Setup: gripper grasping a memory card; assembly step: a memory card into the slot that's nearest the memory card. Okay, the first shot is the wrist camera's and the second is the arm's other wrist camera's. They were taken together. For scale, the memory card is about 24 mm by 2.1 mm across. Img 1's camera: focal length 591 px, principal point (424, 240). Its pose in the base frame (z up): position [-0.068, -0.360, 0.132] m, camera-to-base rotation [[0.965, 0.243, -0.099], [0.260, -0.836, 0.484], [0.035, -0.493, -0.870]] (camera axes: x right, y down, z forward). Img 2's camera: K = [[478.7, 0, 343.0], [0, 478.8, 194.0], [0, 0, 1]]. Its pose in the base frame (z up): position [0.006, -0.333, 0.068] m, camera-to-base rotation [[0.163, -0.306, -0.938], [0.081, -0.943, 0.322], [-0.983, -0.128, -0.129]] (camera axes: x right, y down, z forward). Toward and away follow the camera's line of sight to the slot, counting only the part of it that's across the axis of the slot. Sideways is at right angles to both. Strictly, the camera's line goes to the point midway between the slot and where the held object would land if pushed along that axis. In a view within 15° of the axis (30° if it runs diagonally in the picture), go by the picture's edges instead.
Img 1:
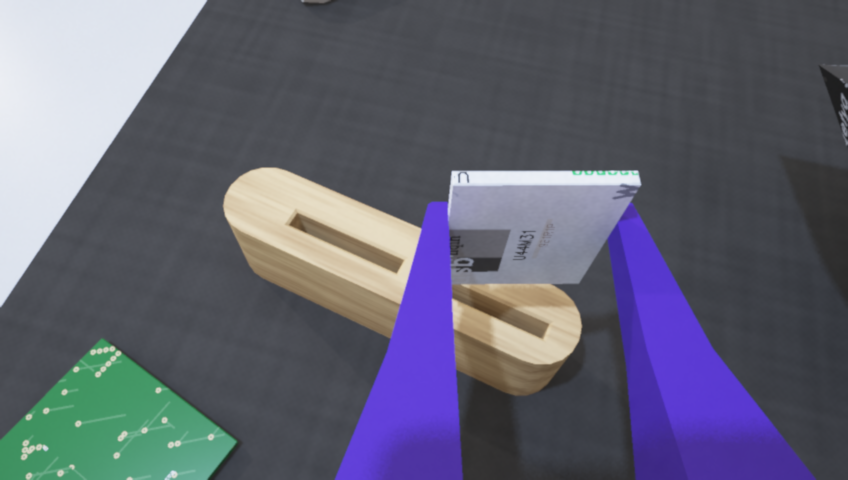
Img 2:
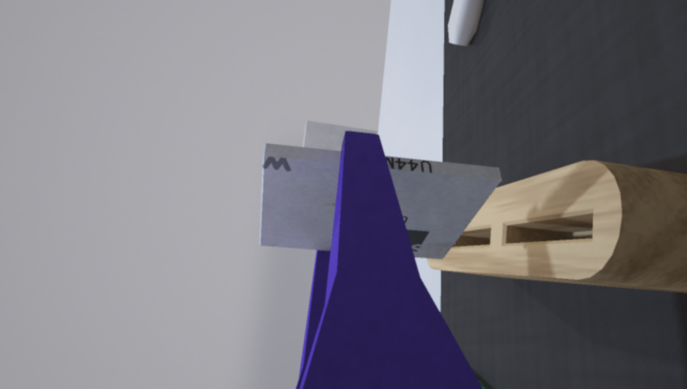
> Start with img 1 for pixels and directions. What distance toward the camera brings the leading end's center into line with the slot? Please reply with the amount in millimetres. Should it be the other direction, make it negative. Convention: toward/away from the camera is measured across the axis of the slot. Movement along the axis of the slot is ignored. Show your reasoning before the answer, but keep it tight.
Img 1: leading end at (509, 279), slot at (486, 303)
Img 2: leading end at (468, 219), slot at (540, 230)
Let g be the gap along the axis, d the offset away from img 1's camera, and s the offset to the right in img 1
s ≈ 2.6 mm
In img 1 it looks 5.4 mm out along the axis: 0.42 g + 0.91 d - 0.02 s = 5.4
In img 2 it looks 10.5 mm out along the axis: 0.87 g + 0.11 d - 0.49 s = 10.5
Solving: g = 13.6 mm, d = -0.3 mm
=> -0.3
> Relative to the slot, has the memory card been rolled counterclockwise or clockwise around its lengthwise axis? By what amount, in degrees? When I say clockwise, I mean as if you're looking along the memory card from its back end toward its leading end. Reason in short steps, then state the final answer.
Across its leading end, its midline runs from (441, 279) to (577, 278)
Matched to the slot, that would run from (447, 252) to (574, 307)
So it's rolled about 26° counterclockwise
=> Counterclockwise, 26°
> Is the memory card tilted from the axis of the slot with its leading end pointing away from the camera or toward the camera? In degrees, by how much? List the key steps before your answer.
Leading end at (509, 279)
30 mm back along its center line: (543, 185)
If it were straight, that would be at (546, 179)
The difference has a component of 6.8 px toward the camera
At about 6.14 px/mm, that's 6.8 / 6.14 = 1.1 mm
Its back end leans asin(1.1 / 30) = 2° that way, so its leading end points away from the camera
=> Away, 2°
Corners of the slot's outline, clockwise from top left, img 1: (431, 270), (550, 323), (544, 338), (423, 284)
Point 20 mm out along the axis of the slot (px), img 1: (501, 255)
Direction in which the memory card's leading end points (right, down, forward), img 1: [-0.02, 0.46, 0.89]
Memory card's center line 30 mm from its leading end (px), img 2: (275, 202)
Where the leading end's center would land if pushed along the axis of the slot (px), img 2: (549, 229)
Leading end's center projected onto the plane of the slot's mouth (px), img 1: (498, 309)
